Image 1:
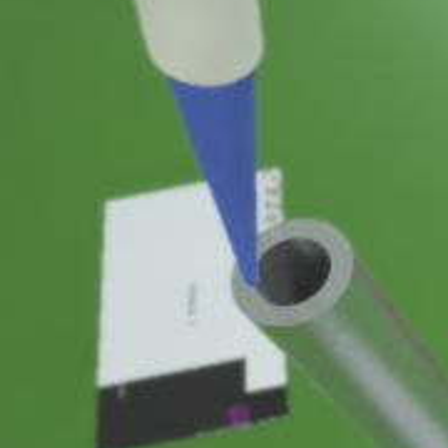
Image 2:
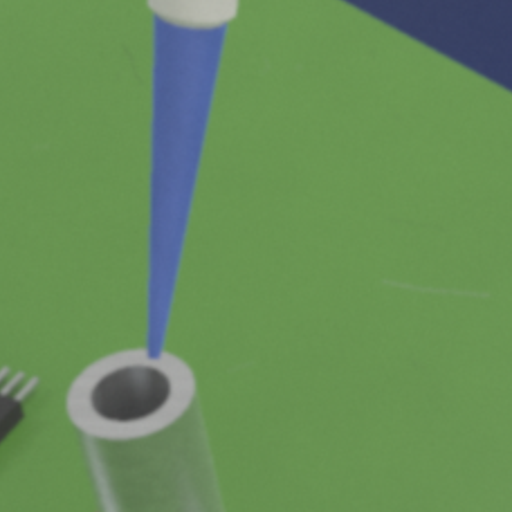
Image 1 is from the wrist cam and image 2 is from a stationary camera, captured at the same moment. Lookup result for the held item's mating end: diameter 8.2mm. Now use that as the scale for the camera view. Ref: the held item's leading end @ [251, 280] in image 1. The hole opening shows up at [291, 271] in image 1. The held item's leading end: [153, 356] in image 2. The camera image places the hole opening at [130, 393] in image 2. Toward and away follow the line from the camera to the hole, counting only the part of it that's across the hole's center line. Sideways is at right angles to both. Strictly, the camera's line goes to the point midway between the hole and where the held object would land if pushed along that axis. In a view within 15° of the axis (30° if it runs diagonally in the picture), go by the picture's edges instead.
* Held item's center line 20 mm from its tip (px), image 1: [234, 190]
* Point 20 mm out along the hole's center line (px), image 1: [220, 187]
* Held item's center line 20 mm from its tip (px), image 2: [169, 208]
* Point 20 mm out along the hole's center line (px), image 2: [99, 274]
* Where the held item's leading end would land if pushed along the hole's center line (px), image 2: [168, 418]
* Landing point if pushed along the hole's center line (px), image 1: [288, 320]
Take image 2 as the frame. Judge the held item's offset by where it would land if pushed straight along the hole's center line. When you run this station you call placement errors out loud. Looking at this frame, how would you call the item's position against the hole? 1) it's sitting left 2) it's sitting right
2
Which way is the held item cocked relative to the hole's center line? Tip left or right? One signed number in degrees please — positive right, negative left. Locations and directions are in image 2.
-18
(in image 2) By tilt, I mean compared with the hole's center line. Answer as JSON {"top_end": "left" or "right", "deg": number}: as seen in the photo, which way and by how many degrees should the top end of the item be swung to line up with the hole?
{"top_end": "left", "deg": 18}
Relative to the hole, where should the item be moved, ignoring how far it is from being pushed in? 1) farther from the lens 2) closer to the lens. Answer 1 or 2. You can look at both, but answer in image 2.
1
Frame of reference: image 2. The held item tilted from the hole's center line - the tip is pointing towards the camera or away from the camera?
Towards
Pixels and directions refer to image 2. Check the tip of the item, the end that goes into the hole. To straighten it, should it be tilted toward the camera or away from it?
Away from it
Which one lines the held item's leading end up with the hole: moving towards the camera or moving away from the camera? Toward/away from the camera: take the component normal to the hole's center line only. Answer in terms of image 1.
Away
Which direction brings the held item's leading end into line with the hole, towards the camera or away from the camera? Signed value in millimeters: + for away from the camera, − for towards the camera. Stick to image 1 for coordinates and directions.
6.0
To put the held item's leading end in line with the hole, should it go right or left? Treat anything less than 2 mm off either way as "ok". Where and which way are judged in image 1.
Right
